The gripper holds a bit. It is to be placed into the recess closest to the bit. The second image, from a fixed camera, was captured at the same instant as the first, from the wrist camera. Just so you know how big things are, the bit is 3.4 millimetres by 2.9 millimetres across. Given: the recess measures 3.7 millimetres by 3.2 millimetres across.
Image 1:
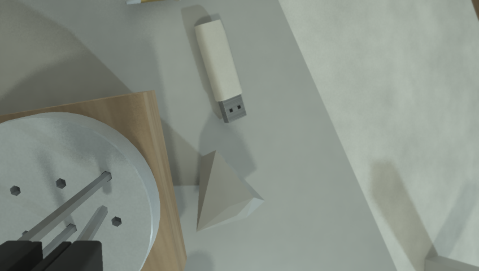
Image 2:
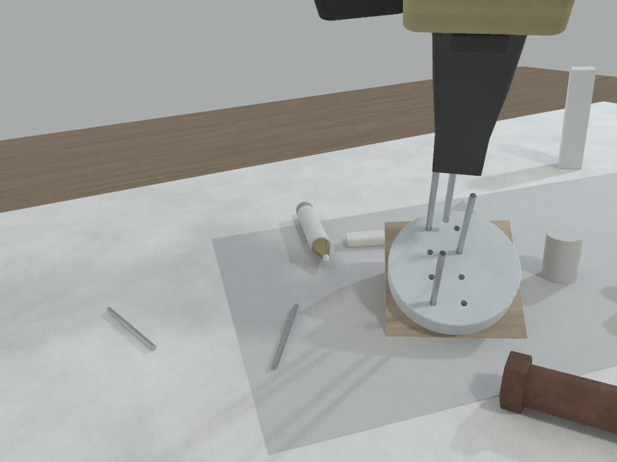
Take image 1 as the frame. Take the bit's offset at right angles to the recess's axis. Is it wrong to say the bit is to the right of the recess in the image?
Yes
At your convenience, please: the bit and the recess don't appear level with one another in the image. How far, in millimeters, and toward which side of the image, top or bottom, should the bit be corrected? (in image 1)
Toward the bottom, 7.0 mm
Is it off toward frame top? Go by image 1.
Yes
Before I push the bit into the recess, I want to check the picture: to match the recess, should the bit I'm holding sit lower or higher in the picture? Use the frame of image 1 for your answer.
lower
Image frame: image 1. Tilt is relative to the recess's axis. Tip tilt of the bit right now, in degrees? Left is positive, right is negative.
+7°
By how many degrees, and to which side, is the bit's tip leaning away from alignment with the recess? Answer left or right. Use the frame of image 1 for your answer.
7 degrees, left
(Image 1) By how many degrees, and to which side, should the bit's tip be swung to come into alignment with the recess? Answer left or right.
7 degrees, right
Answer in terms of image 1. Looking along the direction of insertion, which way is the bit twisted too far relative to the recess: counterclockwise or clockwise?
clockwise
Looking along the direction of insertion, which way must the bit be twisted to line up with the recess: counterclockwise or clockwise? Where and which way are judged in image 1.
counterclockwise
